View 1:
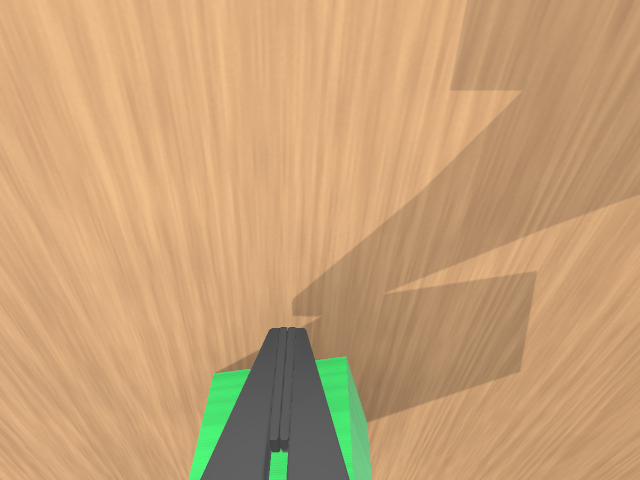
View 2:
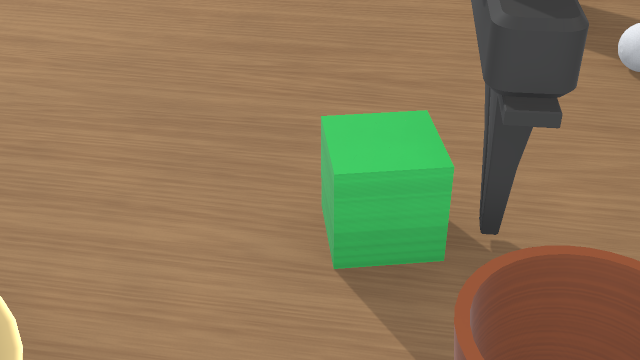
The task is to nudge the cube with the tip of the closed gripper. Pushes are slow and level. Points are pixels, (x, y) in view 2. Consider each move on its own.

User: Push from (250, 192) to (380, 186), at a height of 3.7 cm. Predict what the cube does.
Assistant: It slides, and turns counterclockwise by about 25° (seen from above).

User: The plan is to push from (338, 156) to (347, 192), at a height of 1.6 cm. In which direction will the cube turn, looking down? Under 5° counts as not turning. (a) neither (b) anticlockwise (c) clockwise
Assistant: b

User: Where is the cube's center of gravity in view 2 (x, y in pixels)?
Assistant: (381, 187)

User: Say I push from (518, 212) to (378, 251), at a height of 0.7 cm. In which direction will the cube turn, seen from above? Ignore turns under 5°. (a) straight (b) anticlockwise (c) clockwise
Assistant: c

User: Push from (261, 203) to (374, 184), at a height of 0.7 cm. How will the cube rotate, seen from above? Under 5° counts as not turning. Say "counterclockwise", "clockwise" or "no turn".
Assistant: clockwise

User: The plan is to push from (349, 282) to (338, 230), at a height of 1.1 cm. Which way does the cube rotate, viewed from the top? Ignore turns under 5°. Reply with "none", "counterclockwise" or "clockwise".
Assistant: clockwise

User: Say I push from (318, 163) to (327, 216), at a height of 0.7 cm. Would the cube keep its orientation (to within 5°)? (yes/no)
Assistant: no

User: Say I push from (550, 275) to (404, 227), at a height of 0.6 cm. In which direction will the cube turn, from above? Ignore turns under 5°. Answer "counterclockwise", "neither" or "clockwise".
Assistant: clockwise

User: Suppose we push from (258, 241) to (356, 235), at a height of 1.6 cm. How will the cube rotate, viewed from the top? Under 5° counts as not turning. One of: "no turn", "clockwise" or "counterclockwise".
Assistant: counterclockwise

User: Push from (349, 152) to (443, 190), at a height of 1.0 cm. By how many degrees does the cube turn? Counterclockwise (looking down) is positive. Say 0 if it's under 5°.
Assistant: -36

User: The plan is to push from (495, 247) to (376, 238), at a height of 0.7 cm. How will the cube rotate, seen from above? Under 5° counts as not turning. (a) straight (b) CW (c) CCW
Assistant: b
